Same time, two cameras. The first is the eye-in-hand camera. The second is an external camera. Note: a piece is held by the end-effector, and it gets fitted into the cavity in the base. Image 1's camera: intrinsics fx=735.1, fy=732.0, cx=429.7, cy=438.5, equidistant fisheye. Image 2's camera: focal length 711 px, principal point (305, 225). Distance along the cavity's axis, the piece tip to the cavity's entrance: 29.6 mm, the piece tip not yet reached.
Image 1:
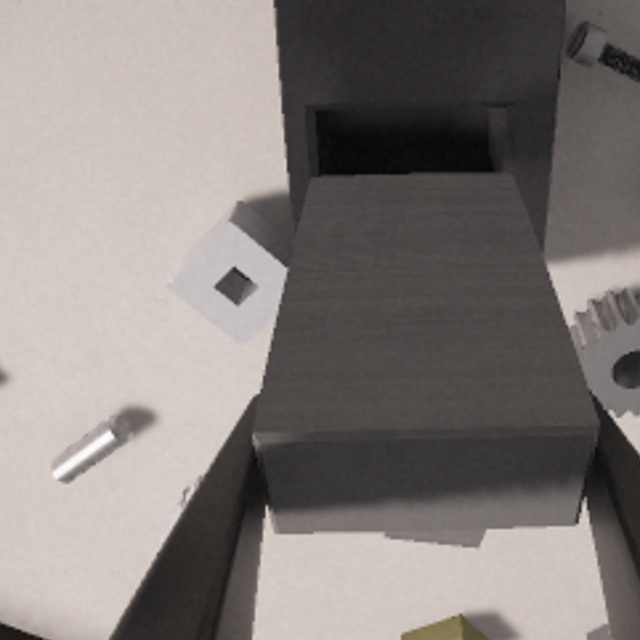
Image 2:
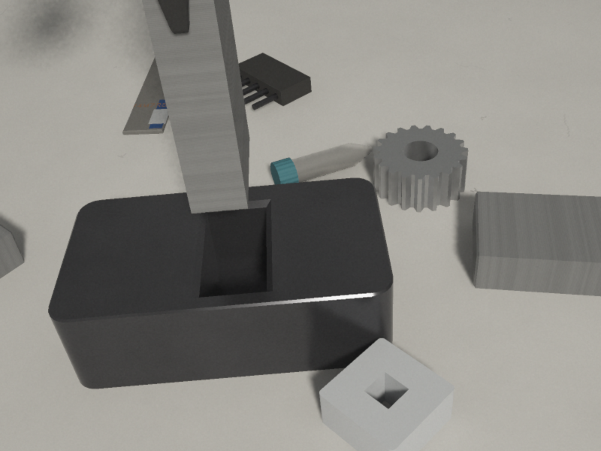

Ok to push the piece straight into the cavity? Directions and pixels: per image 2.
Yes. It's lined up and straight, so slide it straight in.
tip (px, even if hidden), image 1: (412, 211)
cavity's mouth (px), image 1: (411, 154)
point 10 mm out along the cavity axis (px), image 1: (412, 171)
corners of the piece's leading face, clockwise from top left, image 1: (315, 179), (507, 176), (503, 245), (321, 248)
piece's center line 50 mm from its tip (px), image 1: (420, 369)
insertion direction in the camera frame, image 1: [-0.04, -0.68, 0.73]
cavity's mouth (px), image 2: (233, 245)
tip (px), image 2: (222, 174)
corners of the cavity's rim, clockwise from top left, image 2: (205, 208), (265, 203), (266, 287), (197, 293)
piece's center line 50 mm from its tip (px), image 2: (194, 22)
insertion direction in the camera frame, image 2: [0.07, 0.76, 0.65]
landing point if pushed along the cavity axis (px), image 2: (235, 245)
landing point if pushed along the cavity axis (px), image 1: (409, 157)
